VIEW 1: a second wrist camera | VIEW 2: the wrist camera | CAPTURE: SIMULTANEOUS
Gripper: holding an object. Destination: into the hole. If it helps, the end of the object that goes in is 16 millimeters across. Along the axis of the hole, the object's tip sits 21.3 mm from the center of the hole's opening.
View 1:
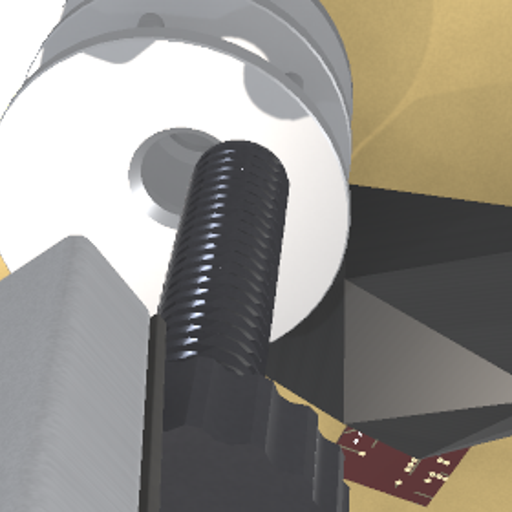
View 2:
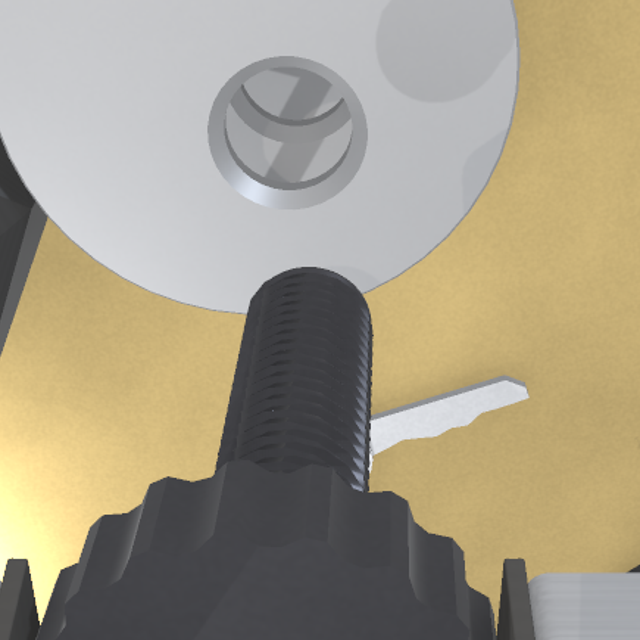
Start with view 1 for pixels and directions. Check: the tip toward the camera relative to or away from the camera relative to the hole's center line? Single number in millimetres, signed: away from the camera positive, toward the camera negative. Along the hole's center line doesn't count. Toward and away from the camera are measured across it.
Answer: -14.2
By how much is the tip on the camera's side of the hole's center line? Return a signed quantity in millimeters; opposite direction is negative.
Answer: 14.2
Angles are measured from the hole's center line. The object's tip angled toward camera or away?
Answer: toward
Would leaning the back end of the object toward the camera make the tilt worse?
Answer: No
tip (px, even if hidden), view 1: [240, 182]
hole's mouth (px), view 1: [185, 181]
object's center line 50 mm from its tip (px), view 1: [201, 388]
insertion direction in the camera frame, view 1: [0.10, -0.67, 0.74]
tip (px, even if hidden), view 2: [309, 322]
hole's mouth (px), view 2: [287, 135]
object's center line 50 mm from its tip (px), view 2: [284, 547]
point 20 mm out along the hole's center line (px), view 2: [280, 192]
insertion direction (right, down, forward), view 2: [0.01, -0.50, 0.86]
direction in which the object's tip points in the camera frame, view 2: [0.03, -0.48, 0.88]
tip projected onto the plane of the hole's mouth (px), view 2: [314, 251]
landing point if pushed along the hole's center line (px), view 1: [251, 121]
